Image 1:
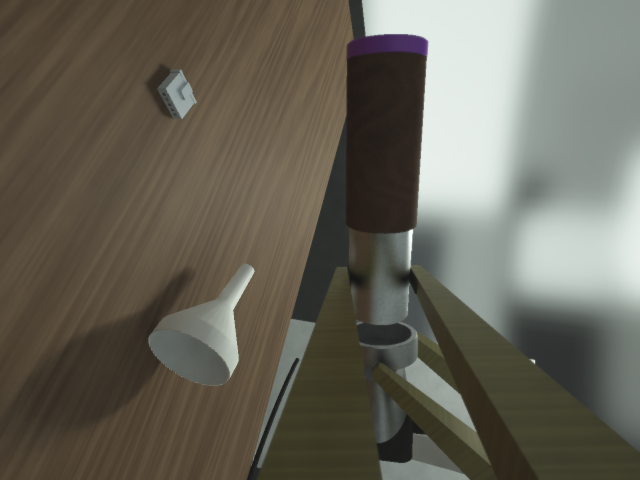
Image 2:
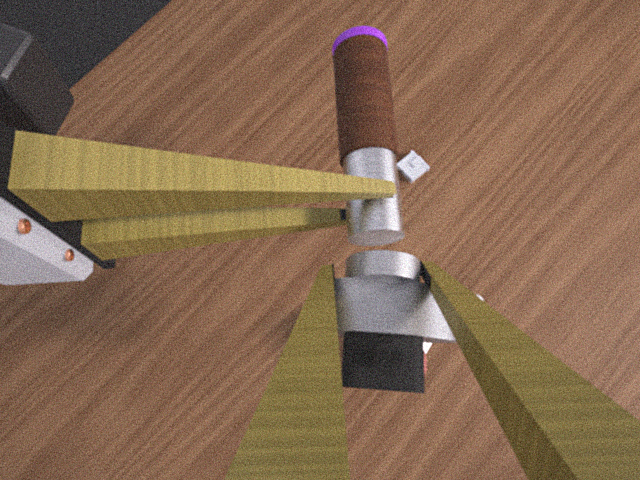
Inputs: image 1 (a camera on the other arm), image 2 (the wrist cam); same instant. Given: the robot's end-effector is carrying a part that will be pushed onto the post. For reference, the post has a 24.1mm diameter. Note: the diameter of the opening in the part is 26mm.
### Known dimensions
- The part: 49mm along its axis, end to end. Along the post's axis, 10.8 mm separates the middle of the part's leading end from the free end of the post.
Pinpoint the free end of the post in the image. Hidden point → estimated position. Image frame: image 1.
(377, 310)

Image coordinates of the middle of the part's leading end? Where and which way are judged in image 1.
(380, 332)

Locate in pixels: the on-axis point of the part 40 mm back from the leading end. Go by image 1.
(383, 418)

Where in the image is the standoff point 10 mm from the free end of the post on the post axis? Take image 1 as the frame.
(377, 332)

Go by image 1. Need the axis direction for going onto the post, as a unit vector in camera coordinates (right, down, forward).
[-0.01, -0.96, -0.28]

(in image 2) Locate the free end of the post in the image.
(376, 238)

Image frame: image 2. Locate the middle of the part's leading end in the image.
(382, 262)

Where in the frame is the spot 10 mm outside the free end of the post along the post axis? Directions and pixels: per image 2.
(378, 261)

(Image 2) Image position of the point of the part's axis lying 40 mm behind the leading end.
(380, 363)

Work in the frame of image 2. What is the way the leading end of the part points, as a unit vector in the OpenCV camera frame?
[0.07, -0.93, 0.35]

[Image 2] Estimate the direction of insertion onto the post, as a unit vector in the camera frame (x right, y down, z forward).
[-0.04, -0.96, 0.29]

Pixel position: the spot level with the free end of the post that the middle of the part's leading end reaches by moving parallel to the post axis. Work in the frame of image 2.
(380, 237)

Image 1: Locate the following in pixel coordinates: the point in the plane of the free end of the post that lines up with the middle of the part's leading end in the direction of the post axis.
(381, 309)

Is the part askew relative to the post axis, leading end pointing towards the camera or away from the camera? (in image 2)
Away

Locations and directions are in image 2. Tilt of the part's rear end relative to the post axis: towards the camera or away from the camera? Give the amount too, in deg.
Towards, 5°

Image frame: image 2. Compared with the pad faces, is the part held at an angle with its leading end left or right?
Right

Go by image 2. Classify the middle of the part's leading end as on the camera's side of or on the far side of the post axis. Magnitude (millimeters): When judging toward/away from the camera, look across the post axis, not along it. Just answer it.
Camera's side, 1.0 mm

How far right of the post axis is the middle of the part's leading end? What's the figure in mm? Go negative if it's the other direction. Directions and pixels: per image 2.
+1.7

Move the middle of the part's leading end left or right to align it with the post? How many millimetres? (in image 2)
Left, 1.7 mm

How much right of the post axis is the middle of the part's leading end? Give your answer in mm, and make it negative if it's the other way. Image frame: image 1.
+1.4

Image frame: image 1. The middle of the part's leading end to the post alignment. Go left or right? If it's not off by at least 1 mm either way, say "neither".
Left
